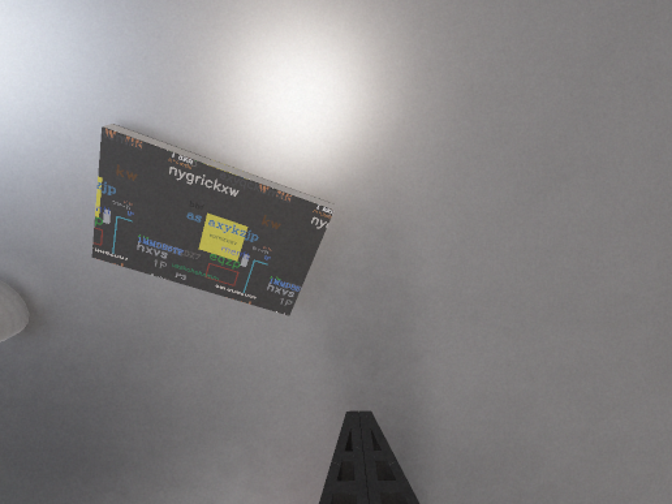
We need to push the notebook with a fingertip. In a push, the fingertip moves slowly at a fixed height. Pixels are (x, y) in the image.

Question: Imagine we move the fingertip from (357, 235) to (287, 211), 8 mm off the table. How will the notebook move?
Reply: It slides, and turns counterclockwise by about 10° (seen from above).
